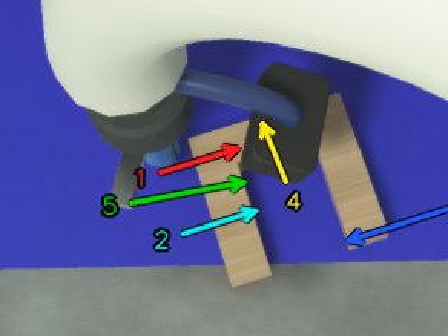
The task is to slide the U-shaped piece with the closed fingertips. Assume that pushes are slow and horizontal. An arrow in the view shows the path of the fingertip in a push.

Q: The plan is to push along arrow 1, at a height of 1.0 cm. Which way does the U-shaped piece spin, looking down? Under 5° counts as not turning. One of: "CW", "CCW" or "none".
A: CW
